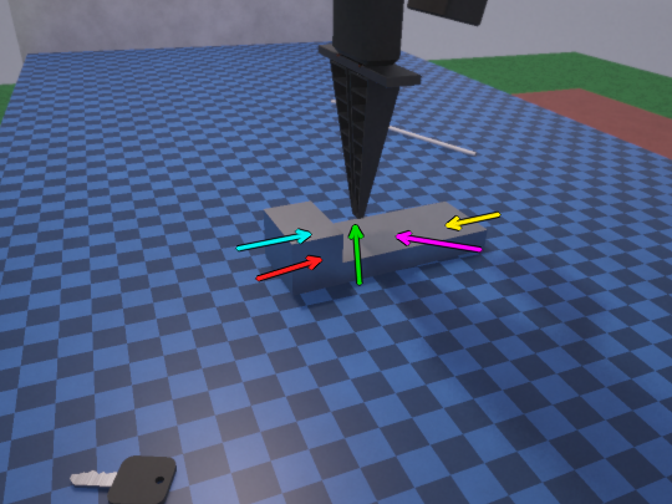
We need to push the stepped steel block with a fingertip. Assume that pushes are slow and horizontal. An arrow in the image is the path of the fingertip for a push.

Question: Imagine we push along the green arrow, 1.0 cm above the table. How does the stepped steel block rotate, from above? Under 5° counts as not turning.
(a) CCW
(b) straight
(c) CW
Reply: c
